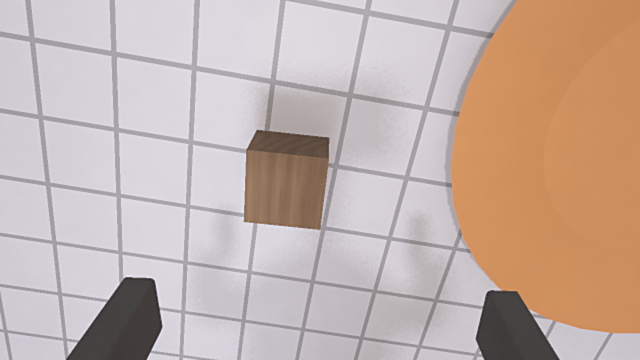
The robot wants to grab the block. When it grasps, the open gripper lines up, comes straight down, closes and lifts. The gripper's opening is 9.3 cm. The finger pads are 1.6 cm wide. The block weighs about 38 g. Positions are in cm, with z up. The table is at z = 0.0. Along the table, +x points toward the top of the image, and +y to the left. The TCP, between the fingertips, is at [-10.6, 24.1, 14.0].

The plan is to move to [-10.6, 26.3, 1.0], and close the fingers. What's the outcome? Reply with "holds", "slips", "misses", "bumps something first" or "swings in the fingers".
holds

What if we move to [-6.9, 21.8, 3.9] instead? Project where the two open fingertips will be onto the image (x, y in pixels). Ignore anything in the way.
[273, 99] and [470, 105]

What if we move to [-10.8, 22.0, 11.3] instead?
[246, 257] and [511, 266]
